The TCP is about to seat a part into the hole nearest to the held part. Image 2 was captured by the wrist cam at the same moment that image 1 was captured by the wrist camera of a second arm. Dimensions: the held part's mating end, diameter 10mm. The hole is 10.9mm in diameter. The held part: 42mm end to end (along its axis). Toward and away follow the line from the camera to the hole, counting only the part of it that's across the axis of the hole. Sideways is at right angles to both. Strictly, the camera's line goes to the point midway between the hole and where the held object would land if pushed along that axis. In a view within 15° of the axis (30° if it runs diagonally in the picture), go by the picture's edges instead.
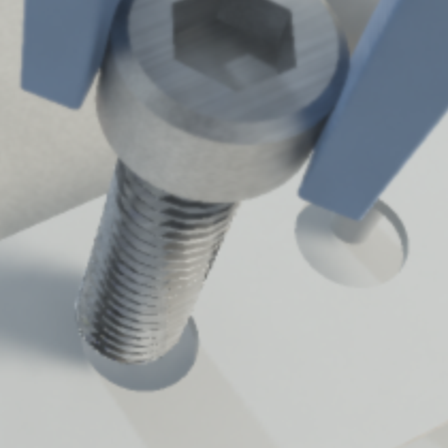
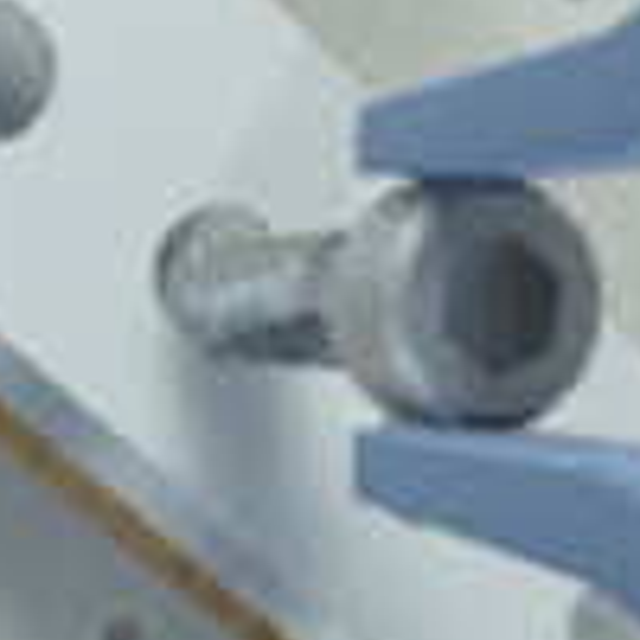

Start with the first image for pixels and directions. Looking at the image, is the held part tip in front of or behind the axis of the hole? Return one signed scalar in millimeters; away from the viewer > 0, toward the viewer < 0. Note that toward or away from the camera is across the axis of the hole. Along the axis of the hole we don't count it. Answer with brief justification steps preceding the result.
The first image: tip at [128, 317], hole at [139, 336]
The second image: tip at [224, 296], hole at [219, 274]
Let g be the gap along the axis, d the offset away from the first image's camera, and s the offset to the right in the first image
s ≈ -1.6 mm
In the first image it looks 1.2 mm out along the axis: 0.45 g + 0.89 d + 0.01 s = 1.2
In the second image it looks 0.4 mm out along the axis: 0.39 g - 0.92 d - 0.03 s = 0.4
Solving: g = 1.9 mm, d = 0.4 mm
Answer: 0.4
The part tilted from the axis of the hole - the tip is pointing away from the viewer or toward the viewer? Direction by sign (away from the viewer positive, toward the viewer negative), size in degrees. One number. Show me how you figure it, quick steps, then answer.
If it were straight, the part would be seen about 27° from end-on
It's seen about 27° from end-on
Its tail end leans 27 - 27 = 0°
Answer: 0
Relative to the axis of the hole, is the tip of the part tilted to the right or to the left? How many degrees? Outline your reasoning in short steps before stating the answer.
Tip at [128, 317]
30 mm back along its center line: [195, 136]
If it were straight, that would be at [195, 136]
The difference has a component of 0.0 px to the right
At about 14.12 px/mm, that's 0.0 / 14.12 = 0.0 mm
Its tail end leans asin(0.0 / 30) = 0° that way
Answer: 0°
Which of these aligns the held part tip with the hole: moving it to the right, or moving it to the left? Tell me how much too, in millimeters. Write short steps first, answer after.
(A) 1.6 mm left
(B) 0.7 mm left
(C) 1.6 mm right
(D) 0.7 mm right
Tip at [128, 317], hole at [139, 336]
Gap along the axis ≈ 1.9 mm
Pushed straight in, it lands at [124, 326]
Its miss has a component of 17.5 px to the left
Scale that way ≈ 11.06 px/mm
Offset = 17.5 / 11.06 = 1.6 mm
Answer: C
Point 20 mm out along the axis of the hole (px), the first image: [182, 230]
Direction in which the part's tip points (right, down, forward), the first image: [-0.03, 0.48, 0.88]
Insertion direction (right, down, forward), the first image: [-0.03, 0.48, 0.88]
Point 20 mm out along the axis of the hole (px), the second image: [332, 276]
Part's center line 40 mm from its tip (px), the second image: [485, 304]
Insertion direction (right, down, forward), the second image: [-0.43, -0.02, 0.90]
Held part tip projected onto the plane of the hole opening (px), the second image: [214, 295]
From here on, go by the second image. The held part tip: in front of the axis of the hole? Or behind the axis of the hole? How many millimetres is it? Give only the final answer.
In front, 0.3 mm
